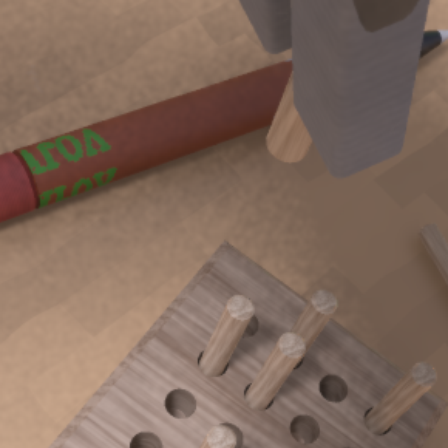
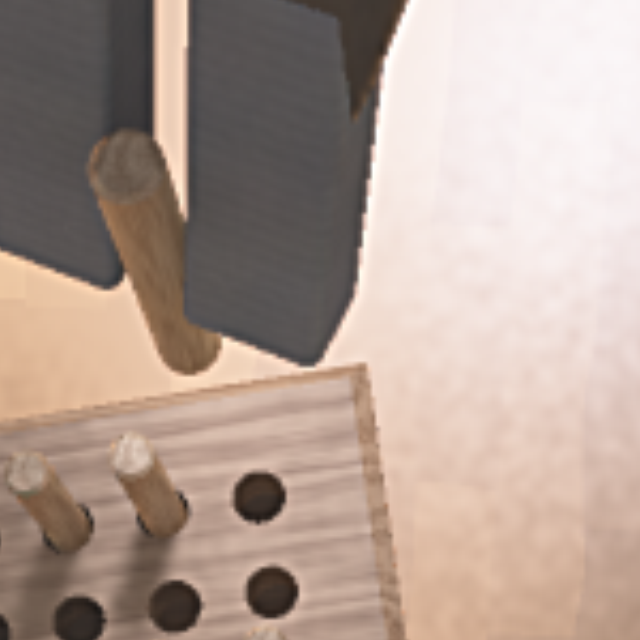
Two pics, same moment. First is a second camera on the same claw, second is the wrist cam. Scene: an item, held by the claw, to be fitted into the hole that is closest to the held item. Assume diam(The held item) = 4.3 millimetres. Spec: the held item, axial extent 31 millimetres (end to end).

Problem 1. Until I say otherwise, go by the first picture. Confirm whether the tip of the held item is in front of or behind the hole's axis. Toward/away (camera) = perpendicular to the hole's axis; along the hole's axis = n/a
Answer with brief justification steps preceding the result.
The first picture: tip at [285, 146], hole at [180, 403]
The second picture: tip at [190, 346], hole at [271, 592]
Let g be the gap along the axis, d the offset away from the first picture's camera, and s the offset to the right in the first picture
s ≈ -1.5 mm
In the first picture it looks 28.0 mm out along the axis: 0.4 g + 0.92 d + 0.01 s = 28.0
In the second picture it looks 17.3 mm out along the axis: 0.22 g - 0.97 d + 0.05 s = 17.3
Solving: g = 73.1 mm, d = -1.3 mm
Answer: in front
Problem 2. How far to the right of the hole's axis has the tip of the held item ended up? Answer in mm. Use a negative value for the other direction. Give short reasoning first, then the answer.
Tip at [285, 146], hole at [180, 403]
Gap along the axis ≈ 73.4 mm
Pushed straight in, it lands at [169, 405]
Its miss has a component of 9.0 px to the left
Scale that way ≈ 6.07 px/mm
Offset = 9.0 / 6.07 = 1.5 mm
Answer: -1.5
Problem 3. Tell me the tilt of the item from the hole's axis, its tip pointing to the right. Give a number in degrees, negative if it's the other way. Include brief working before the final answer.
Tip at [285, 146]
10 mm back along its center line: [312, 84]
If it were straight, that would be at [314, 83]
The difference has a component of 1.4 px to the left
At about 10.91 px/mm, that's 1.4 / 10.91 = 0.1 mm
Its top leans asin(0.1 / 10) = 1° that way, so its tip points to the right
Answer: 1
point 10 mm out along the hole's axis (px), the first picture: [191, 380]
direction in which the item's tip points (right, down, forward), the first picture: [-0.27, 0.35, 0.90]
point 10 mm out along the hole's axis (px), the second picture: [262, 570]
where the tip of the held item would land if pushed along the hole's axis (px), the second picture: [281, 576]
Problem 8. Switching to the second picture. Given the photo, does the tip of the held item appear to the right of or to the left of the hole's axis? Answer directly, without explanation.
right
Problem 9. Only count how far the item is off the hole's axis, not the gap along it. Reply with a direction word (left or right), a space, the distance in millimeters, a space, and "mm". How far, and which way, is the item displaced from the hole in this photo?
right 1.0 mm
